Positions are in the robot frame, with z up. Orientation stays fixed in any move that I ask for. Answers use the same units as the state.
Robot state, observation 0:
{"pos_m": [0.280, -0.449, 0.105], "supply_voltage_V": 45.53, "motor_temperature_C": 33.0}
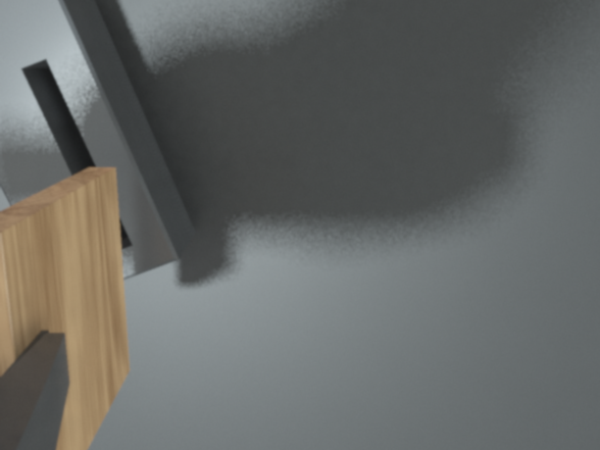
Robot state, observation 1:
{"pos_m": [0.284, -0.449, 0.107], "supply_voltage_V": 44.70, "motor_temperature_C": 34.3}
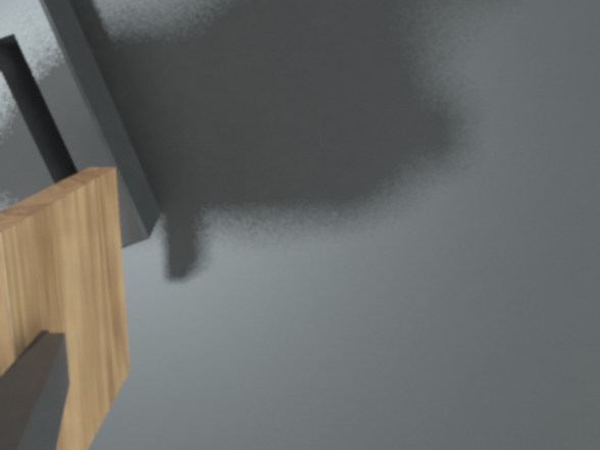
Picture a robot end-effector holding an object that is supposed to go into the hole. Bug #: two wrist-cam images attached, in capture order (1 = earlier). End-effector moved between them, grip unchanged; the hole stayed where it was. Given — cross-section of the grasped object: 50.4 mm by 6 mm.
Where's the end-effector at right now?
[0.284, -0.449, 0.107]
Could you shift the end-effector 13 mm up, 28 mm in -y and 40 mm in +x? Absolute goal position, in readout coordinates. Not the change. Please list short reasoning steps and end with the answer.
Now at [0.284, -0.449, 0.107]
Move by [0.040, -0.028, 0.013]
x: 0.284 + 0.040 = 0.324
y: -0.449 - 0.028 = -0.477
z: 0.107 + 0.013 = 0.120
Answer: [0.324, -0.477, 0.120]
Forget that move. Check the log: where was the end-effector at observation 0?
[0.280, -0.449, 0.105]
